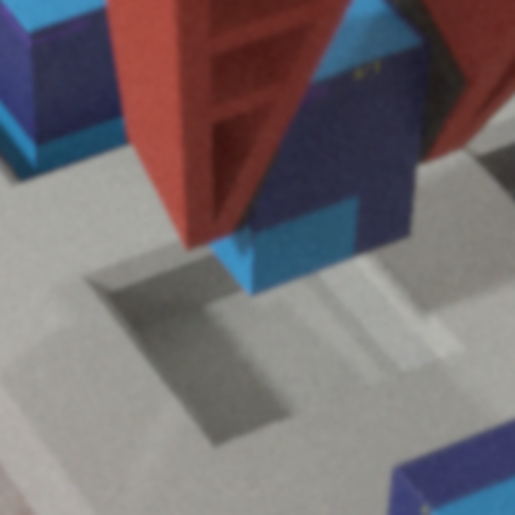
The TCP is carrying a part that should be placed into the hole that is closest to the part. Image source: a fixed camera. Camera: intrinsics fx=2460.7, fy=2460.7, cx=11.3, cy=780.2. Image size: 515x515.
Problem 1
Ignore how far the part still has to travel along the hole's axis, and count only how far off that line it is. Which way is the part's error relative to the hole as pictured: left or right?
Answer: Right
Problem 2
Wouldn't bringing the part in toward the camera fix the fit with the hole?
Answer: Yes
